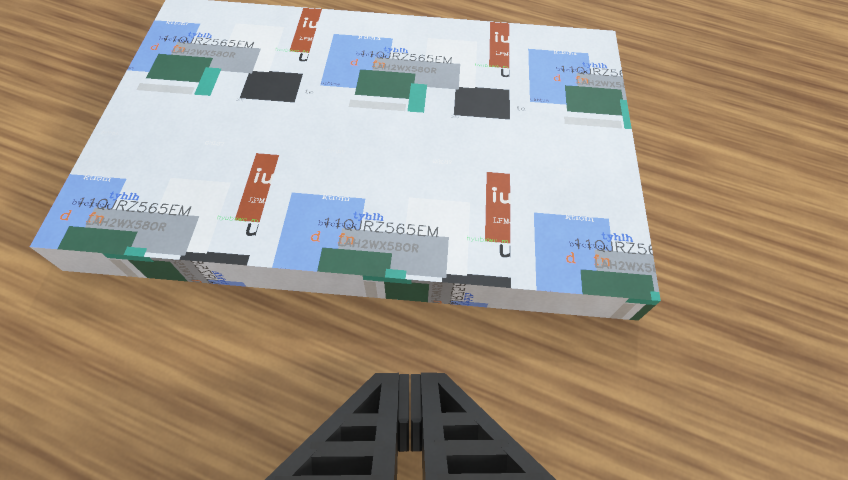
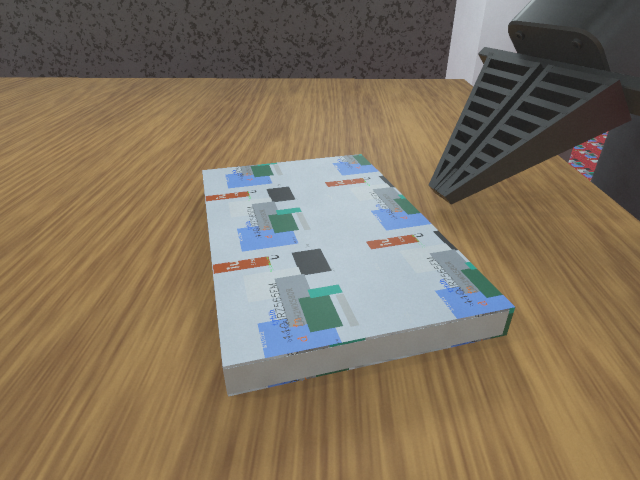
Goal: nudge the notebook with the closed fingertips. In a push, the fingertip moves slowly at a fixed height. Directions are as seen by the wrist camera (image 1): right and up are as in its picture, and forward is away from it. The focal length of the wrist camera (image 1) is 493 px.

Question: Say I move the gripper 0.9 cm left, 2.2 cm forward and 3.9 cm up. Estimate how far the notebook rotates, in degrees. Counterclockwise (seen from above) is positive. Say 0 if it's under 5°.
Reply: 0

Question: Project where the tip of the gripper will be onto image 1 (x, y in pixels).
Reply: (377, 212)
